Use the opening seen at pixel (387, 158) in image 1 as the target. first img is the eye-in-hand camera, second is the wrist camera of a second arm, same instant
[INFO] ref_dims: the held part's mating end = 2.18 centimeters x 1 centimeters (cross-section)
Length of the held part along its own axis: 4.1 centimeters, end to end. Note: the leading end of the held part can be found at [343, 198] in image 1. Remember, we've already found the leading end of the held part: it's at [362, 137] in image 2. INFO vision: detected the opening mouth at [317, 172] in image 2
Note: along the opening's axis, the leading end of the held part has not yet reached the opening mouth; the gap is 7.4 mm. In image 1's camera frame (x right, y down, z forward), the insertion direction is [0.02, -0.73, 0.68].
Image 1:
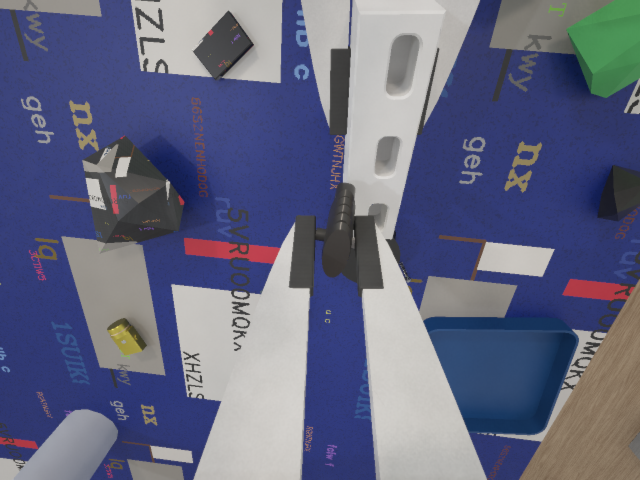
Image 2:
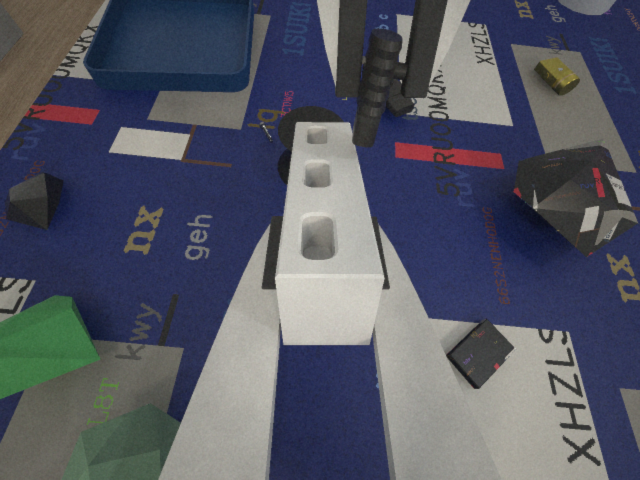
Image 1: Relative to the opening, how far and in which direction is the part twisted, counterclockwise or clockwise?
It's twisted 7° clockwise.
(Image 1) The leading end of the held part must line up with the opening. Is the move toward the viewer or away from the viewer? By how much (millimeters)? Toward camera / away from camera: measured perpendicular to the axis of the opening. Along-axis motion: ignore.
15.0 mm toward
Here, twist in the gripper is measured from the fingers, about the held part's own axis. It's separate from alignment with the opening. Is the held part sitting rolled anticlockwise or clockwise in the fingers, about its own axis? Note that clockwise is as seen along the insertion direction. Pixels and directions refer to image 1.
clockwise
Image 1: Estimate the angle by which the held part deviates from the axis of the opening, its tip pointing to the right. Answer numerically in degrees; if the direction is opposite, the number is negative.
7
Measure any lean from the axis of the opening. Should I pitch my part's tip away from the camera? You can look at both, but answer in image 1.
No.
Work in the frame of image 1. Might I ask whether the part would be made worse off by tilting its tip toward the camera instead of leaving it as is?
No
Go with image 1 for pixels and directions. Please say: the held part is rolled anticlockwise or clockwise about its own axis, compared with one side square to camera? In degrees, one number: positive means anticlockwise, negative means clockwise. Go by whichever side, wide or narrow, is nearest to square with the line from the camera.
-3
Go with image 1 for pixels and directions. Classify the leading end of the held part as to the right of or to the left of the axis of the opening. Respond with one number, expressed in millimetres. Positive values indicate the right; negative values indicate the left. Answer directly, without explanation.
-24.7
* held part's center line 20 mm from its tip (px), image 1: [340, 223]
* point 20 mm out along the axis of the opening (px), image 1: [392, 182]
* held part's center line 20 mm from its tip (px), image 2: [373, 92]
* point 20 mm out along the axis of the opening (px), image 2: [317, 126]
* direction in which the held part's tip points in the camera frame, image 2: [-0.13, 0.74, 0.66]
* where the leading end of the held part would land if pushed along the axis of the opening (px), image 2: [361, 152]
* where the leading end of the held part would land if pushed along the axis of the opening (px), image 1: [343, 189]
